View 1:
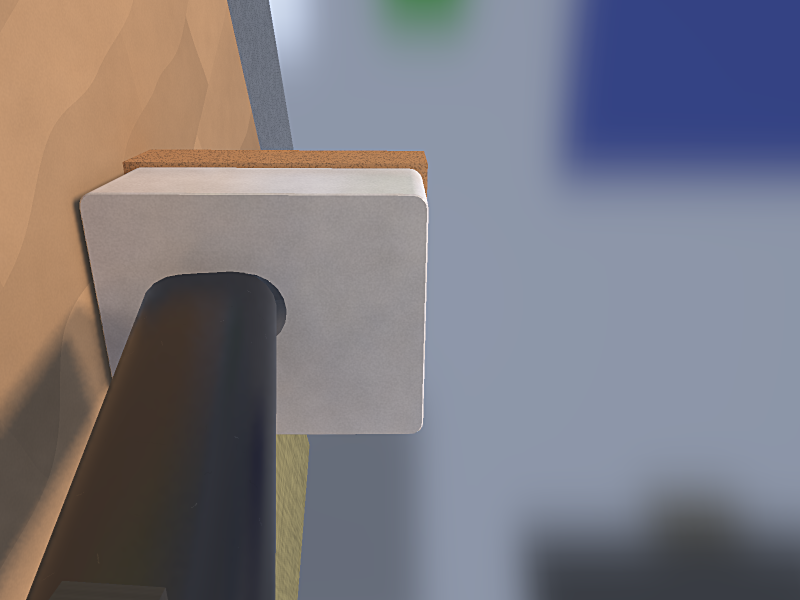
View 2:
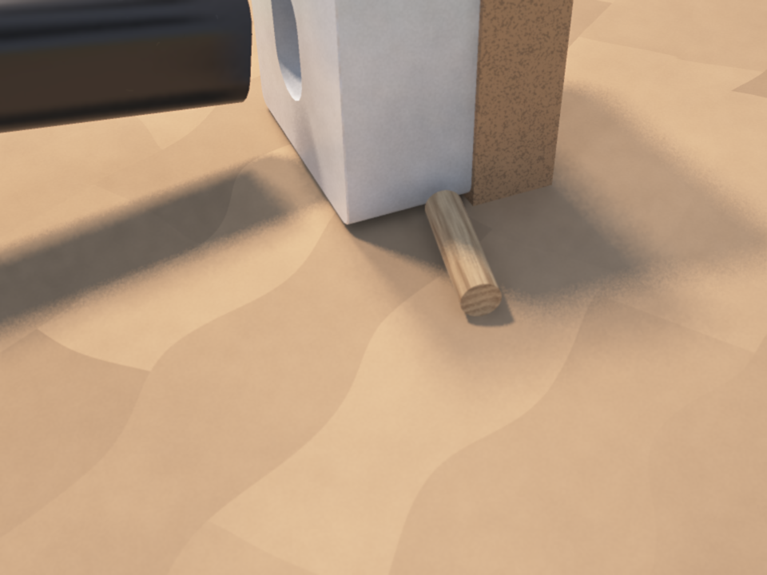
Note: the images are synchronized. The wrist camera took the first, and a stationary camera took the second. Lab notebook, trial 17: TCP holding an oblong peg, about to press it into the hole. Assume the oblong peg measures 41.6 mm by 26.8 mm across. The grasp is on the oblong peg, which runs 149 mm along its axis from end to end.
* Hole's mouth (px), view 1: (225, 310)
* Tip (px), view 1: (210, 310)
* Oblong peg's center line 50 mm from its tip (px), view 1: (191, 408)
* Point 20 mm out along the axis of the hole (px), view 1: (209, 335)
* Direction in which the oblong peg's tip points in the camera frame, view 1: [-0.17, -0.48, 0.86]
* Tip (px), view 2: (235, 40)
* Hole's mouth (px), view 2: (286, 39)
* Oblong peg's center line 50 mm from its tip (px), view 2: (81, 55)
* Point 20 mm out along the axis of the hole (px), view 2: (227, 50)
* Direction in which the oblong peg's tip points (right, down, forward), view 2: [0.87, -0.21, 0.46]
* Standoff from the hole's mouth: 15.4 mm
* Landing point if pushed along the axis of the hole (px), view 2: (279, 32)
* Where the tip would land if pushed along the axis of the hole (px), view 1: (222, 292)

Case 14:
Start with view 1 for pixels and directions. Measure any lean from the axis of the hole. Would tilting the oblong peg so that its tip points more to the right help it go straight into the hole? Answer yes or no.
yes

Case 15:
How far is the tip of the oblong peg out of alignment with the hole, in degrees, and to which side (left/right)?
9 degrees, left

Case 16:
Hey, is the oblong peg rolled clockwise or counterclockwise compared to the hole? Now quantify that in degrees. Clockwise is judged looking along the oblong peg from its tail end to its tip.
0°

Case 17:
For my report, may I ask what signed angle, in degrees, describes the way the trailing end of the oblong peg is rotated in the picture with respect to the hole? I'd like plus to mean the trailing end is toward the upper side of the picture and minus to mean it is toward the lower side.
-6°

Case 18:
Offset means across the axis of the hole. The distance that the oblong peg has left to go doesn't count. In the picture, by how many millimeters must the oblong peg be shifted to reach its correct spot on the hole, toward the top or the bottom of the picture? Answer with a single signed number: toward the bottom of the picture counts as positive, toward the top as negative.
+6.6 mm

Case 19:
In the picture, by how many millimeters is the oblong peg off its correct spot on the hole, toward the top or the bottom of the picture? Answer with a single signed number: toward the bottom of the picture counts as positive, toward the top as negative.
-6.6 mm

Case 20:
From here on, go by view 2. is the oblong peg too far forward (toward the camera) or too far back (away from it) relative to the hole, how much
too far back, 6.1 mm

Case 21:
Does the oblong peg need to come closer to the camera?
Yes.
